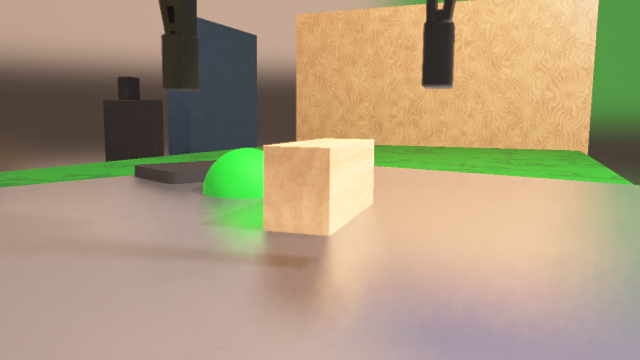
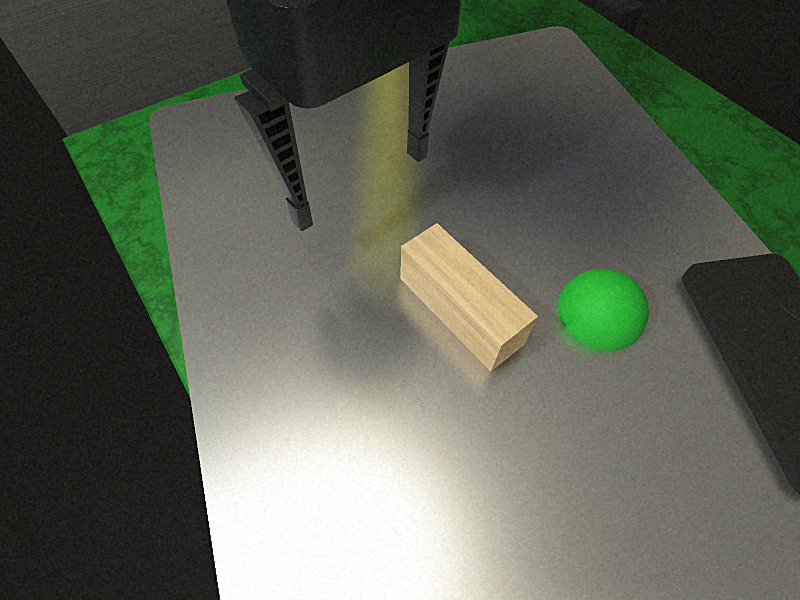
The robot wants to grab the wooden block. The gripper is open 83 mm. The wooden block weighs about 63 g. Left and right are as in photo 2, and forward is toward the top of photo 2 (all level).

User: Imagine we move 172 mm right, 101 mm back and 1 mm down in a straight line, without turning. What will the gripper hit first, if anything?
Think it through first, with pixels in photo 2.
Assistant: Path of the gripper's tip: [362, 187] to [674, 330]
Height above the table: 60 mm to 59 mm
Nothing is in the way.
Answer: Nothing
